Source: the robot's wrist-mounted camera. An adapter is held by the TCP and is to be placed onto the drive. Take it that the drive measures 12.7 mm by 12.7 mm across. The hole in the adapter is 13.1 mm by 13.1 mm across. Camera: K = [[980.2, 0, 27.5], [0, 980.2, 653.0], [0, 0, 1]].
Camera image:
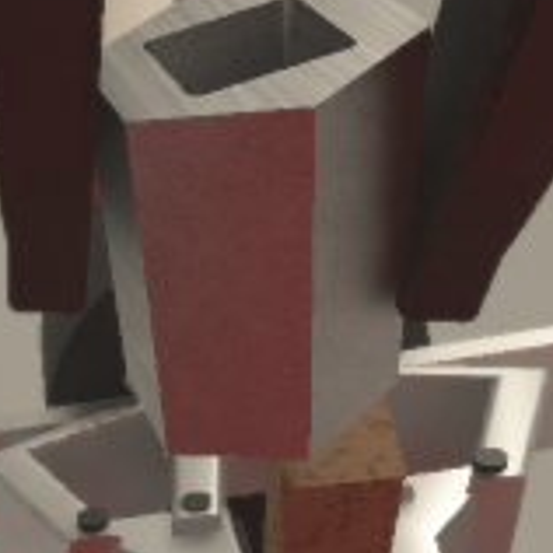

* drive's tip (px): (334, 441)
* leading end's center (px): (256, 383)
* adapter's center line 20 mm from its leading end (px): (250, 192)
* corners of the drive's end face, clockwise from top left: (267, 409), (384, 396), (408, 476), (281, 489)
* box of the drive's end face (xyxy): [267, 396, 408, 489]
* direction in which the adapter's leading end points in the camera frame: [0.21, 0.62, 0.76]
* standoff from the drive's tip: 8.8 mm
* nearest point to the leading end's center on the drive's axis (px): (341, 375)
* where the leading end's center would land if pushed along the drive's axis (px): (255, 448)

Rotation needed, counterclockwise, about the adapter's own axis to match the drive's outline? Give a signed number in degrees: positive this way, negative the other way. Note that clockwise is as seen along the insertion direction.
-15

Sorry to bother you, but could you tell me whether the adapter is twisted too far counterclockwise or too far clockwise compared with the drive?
Counterclockwise

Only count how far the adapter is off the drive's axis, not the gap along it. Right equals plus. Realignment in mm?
8.2 mm

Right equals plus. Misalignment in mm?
-8.2 mm

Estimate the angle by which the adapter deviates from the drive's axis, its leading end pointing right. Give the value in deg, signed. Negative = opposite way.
3

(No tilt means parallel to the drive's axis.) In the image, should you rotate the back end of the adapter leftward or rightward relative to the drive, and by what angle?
Rightward, 3°
